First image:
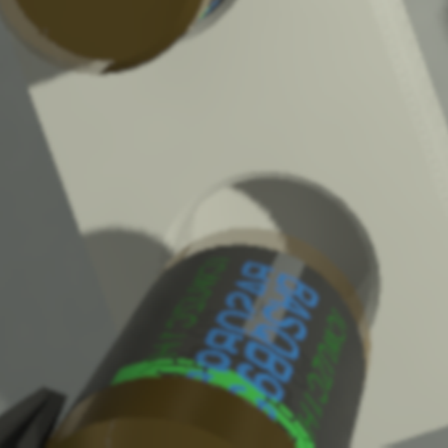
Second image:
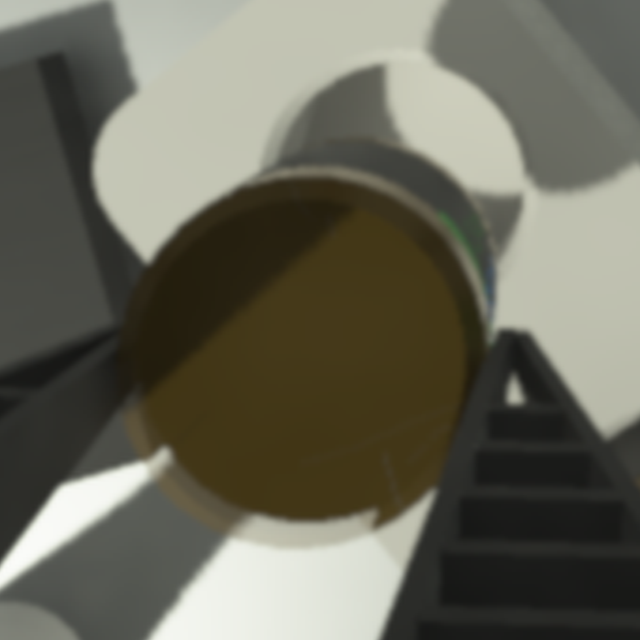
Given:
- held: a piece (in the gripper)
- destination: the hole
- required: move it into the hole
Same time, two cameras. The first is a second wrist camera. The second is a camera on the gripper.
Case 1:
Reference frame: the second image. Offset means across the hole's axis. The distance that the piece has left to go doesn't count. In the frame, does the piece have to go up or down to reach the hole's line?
It has to go up in the frame.
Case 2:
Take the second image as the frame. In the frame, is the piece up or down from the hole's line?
It's down from the line in the frame.
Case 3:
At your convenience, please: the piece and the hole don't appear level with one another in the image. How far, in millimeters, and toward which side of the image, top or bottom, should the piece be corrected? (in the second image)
Toward the top, 6 mm
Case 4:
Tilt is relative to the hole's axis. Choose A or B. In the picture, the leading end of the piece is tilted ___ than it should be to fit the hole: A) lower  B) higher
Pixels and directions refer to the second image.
A
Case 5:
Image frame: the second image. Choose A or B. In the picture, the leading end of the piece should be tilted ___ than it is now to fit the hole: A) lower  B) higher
B
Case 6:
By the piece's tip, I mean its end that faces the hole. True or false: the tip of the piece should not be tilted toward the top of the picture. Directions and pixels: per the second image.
False
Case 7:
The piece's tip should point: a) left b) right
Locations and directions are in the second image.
b
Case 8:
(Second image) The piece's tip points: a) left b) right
a
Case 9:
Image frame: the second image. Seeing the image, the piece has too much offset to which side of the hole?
The left
